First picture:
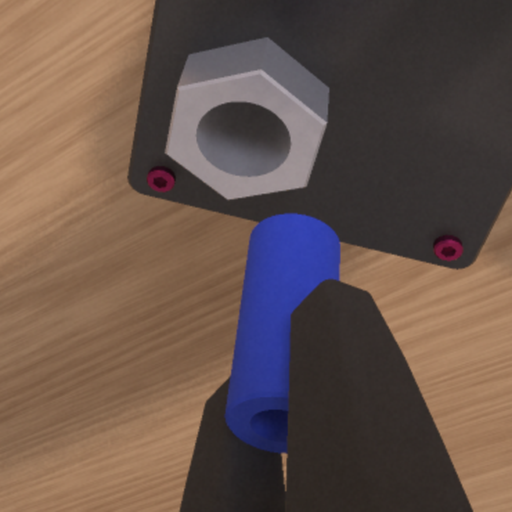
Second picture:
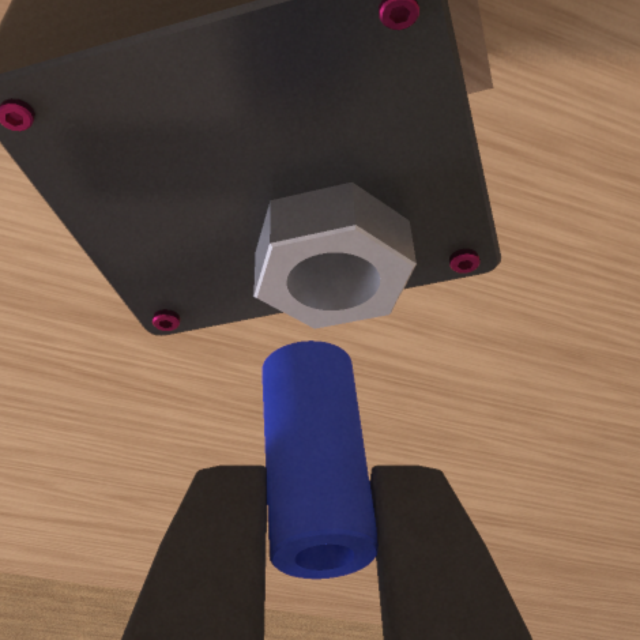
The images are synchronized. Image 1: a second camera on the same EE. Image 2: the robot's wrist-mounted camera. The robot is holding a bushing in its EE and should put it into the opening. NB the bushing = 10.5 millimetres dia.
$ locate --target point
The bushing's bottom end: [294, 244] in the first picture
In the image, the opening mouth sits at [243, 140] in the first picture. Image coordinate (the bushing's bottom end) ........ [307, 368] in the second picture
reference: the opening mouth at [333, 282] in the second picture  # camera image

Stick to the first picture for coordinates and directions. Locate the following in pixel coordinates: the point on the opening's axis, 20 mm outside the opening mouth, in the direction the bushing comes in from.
[220, 252]
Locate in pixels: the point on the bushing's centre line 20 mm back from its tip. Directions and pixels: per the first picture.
[281, 416]
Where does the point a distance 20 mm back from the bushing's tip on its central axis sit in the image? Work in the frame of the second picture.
[323, 547]
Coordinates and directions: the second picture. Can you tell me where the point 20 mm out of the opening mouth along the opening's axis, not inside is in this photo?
[341, 416]
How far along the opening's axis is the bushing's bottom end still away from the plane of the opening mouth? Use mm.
17.9 mm
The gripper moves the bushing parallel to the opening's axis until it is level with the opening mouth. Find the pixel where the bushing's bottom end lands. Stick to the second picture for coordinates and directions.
[304, 249]
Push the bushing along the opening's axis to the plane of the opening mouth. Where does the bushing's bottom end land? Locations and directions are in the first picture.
[304, 144]
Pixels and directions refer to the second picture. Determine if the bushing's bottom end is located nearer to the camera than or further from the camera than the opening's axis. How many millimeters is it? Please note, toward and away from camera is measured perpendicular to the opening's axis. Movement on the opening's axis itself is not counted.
nearer, 7.4 mm
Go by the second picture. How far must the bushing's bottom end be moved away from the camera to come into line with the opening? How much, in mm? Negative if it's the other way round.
+7.4
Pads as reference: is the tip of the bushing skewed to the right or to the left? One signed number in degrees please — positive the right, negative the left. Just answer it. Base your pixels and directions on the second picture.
-3
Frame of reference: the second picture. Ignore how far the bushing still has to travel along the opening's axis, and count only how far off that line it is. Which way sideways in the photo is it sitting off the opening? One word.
left
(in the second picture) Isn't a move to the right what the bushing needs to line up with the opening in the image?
Yes
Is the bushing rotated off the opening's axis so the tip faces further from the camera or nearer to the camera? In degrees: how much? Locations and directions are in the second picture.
further, 3°
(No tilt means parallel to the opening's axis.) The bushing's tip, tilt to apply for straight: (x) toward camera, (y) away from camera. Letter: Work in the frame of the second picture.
x
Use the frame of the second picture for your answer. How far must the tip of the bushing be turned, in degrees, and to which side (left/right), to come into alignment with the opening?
3 degrees, right
